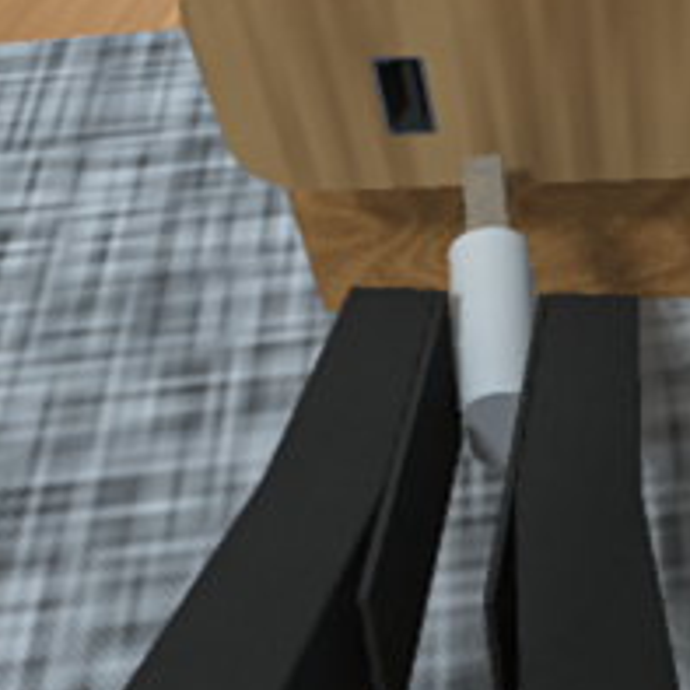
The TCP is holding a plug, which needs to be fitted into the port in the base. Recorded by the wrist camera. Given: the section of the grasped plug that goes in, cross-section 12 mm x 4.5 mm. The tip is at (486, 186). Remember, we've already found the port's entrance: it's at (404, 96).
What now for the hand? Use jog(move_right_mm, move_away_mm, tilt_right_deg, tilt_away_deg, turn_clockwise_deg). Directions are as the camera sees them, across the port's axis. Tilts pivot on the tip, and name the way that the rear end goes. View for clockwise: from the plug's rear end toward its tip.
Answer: jog(-10.8, -9.0, -7, 0, -1)
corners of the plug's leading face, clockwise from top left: (462, 157), (501, 152), (510, 213), (473, 218)
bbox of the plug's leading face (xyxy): [462, 152, 510, 218]
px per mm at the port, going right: 8.7
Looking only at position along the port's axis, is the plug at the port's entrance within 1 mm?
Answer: no
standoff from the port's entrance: 5 mm
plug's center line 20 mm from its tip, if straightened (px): (473, 332)
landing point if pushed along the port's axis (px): (489, 155)
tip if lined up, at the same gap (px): (399, 127)
